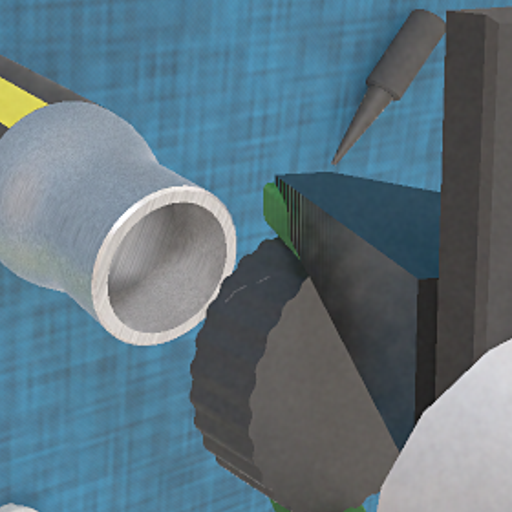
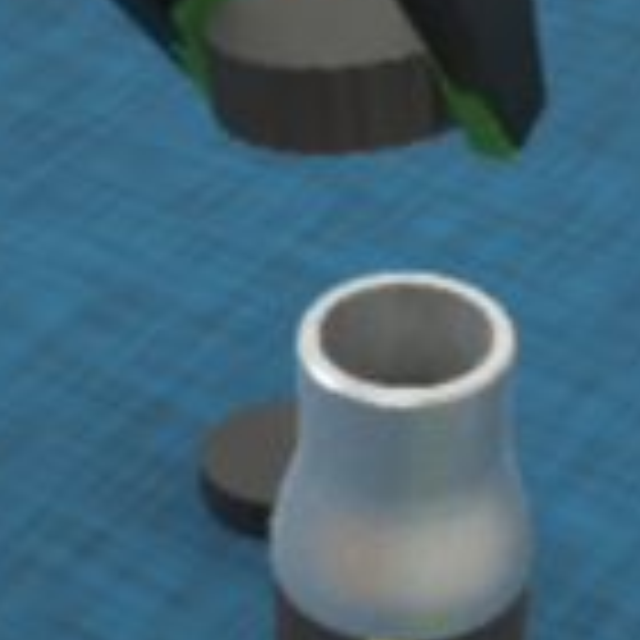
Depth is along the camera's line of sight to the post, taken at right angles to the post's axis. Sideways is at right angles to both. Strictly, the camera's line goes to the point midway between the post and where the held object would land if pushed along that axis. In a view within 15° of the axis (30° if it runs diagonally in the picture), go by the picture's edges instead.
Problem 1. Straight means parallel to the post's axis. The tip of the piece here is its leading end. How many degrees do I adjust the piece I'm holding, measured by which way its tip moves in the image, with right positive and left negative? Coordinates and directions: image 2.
-5°

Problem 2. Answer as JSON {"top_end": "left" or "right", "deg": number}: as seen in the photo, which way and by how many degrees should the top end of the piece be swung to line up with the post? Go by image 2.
{"top_end": "right", "deg": 5}

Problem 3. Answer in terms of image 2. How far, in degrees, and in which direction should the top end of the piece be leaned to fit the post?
5° to the right

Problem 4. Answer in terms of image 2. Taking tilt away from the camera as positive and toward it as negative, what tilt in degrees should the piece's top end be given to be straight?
-8°

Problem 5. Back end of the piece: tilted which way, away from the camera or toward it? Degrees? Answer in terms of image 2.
Away from the camera, 8°

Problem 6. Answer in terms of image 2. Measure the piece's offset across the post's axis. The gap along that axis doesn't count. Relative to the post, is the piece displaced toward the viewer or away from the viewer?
Toward the viewer

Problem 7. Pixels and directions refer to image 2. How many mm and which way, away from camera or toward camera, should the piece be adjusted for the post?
1.8 mm away from the camera.

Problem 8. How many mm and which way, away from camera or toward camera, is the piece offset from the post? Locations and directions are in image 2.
1.8 mm toward the camera.

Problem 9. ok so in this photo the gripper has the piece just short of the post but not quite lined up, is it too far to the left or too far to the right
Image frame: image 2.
too far to the left

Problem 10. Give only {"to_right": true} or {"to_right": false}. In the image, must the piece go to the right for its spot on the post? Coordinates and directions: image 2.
{"to_right": true}
